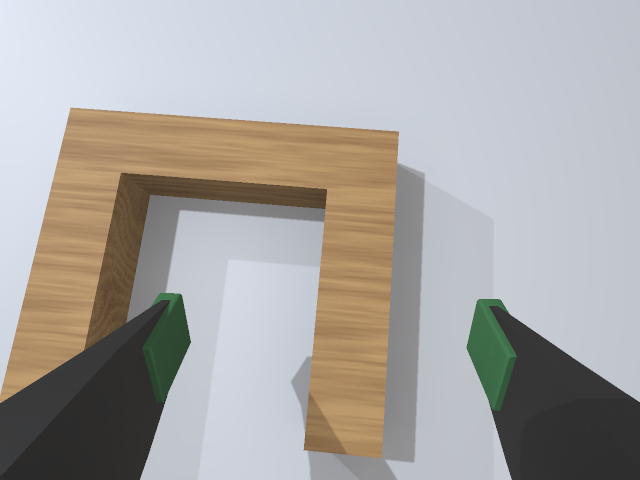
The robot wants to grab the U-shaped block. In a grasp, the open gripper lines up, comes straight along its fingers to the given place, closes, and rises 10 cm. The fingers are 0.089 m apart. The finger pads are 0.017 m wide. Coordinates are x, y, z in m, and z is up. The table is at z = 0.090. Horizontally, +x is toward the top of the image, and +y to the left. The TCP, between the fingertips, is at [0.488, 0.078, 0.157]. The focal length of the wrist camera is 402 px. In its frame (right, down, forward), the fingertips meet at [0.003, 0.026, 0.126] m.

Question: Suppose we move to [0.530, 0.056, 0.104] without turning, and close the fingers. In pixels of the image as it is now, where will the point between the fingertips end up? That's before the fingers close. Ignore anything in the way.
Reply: [374, 231]

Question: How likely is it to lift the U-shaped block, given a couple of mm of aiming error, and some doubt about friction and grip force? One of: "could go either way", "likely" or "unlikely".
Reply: likely

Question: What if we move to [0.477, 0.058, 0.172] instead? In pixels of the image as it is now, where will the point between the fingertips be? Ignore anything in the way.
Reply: [400, 360]

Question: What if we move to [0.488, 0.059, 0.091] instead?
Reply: [368, 323]
